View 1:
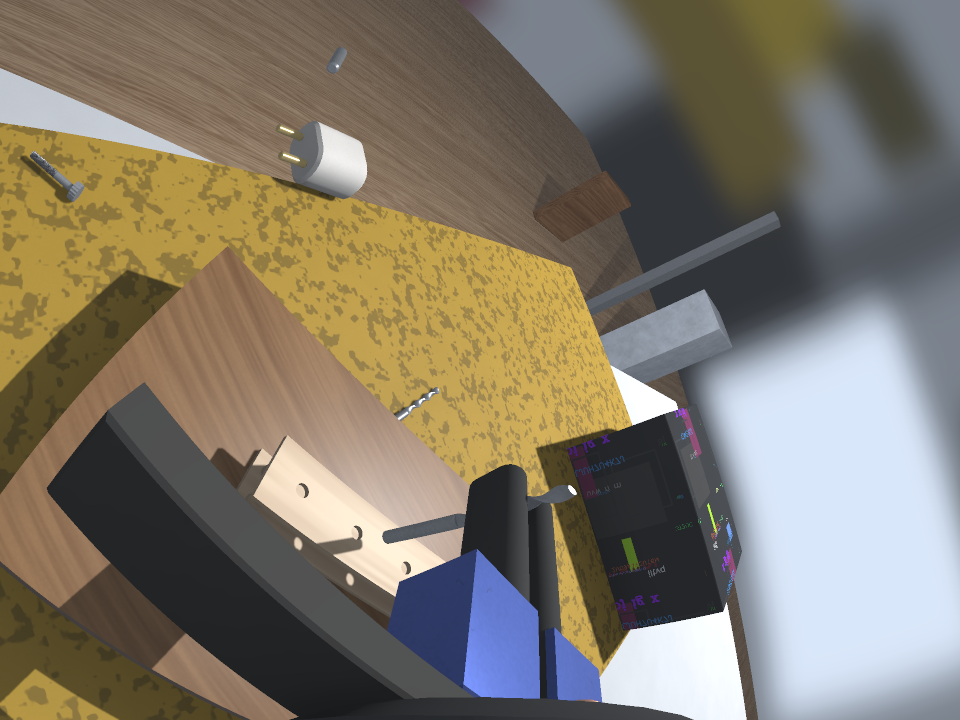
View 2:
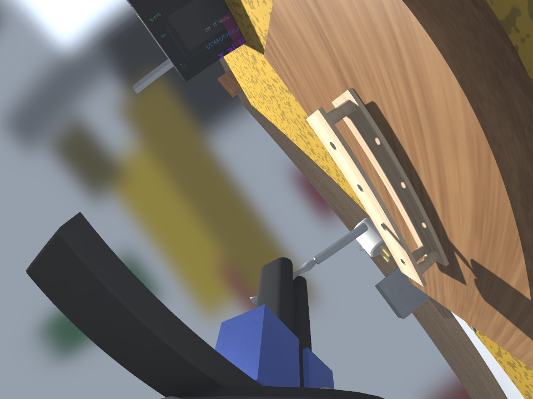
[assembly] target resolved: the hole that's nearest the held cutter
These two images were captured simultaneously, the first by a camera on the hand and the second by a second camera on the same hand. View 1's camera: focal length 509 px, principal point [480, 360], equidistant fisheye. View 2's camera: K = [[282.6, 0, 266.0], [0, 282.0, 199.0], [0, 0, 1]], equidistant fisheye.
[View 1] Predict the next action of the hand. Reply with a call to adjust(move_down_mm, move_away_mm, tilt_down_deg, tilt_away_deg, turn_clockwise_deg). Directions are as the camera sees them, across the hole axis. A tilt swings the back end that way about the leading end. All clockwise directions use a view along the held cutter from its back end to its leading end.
adjust(-3.1, -4.6, 0, -2, 0)

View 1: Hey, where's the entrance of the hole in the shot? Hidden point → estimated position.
[357, 532]

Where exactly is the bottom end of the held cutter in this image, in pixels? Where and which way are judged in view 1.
[386, 537]

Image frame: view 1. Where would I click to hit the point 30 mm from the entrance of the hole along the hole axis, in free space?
[434, 513]

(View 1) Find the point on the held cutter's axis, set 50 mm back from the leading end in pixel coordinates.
[543, 498]

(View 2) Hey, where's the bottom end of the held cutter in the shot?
[365, 226]

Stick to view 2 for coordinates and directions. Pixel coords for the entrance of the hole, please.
[383, 227]

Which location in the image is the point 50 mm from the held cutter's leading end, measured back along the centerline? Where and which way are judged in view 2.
[266, 292]

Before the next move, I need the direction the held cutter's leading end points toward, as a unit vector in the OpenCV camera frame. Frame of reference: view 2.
[0.83, -0.56, -0.02]

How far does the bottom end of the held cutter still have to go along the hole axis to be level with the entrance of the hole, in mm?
6 mm

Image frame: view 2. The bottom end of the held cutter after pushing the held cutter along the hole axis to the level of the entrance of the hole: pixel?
[377, 217]

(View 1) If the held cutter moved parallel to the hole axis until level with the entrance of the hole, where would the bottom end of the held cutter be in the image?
[371, 540]

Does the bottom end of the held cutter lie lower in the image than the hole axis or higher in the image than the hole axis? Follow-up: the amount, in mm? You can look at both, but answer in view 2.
higher, 5 mm
